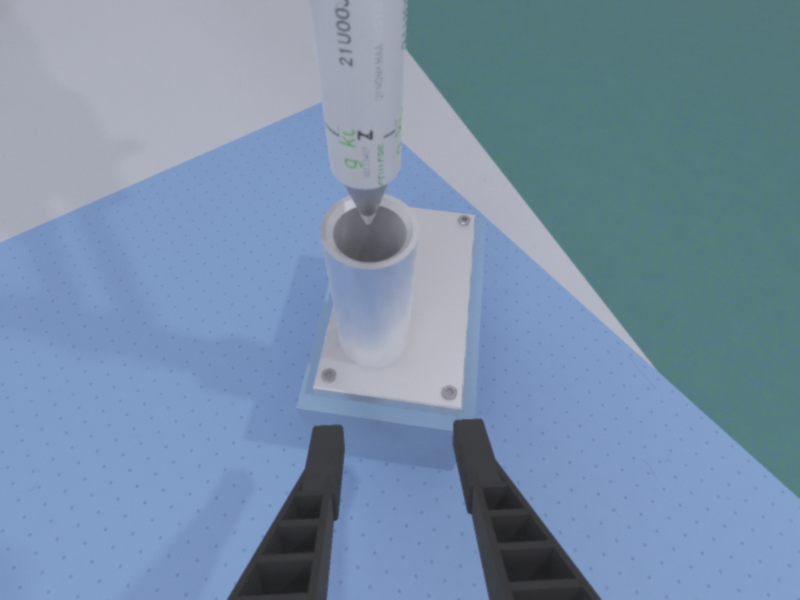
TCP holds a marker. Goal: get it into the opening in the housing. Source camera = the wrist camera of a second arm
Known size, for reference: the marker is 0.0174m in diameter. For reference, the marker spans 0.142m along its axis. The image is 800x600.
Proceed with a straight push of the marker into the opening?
Yes. It's lined up and straight, so guide it straight in.
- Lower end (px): (368, 222)
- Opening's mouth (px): (369, 228)
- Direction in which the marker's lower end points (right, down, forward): [-0.03, 0.52, 0.85]
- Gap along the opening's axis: 1.7 mm
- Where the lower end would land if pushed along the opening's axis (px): (368, 226)
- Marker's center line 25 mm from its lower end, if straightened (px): (365, 154)
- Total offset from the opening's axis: 1.0 mm
